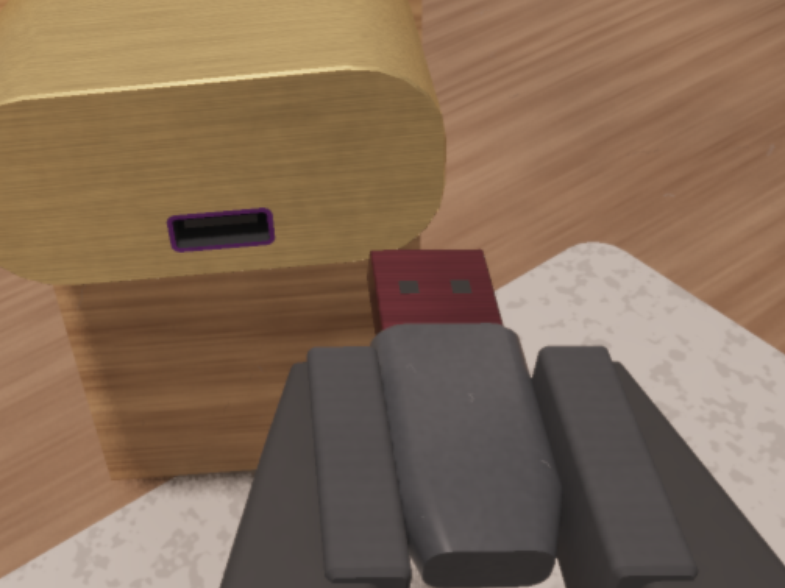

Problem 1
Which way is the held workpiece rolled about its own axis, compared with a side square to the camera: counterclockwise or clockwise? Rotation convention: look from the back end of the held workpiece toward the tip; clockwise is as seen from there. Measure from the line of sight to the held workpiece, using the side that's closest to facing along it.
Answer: clockwise

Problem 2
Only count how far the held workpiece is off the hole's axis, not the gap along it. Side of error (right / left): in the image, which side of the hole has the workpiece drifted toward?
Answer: Right

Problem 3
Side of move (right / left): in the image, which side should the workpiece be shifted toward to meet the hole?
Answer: Left

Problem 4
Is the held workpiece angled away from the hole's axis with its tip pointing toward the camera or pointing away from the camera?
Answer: toward

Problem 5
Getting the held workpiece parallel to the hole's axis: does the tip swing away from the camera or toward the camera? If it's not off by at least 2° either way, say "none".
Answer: away

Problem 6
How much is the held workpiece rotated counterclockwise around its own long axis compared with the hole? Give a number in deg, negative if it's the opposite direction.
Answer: -6

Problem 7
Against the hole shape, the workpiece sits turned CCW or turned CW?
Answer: CW

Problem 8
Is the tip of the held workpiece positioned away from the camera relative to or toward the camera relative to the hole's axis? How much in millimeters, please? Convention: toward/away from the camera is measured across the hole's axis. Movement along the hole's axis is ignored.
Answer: 11 mm toward

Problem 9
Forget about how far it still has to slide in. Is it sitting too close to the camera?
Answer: Yes

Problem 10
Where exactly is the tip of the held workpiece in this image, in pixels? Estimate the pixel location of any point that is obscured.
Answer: (424, 263)

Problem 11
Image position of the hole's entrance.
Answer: (221, 230)

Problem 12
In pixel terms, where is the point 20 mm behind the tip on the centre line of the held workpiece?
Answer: (456, 415)

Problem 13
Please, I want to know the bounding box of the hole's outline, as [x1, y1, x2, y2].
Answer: [171, 211, 270, 248]

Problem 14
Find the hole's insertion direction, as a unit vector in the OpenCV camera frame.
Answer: [-0.01, -0.62, 0.78]

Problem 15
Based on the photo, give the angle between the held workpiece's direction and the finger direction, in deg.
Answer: 4

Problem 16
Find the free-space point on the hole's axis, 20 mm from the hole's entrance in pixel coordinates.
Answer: (220, 340)

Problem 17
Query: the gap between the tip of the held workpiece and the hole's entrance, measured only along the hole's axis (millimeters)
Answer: 22

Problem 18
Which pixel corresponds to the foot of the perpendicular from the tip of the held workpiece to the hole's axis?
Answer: (220, 351)

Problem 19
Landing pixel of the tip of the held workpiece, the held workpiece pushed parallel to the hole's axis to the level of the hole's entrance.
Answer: (397, 145)

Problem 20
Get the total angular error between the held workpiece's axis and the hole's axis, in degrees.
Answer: 3
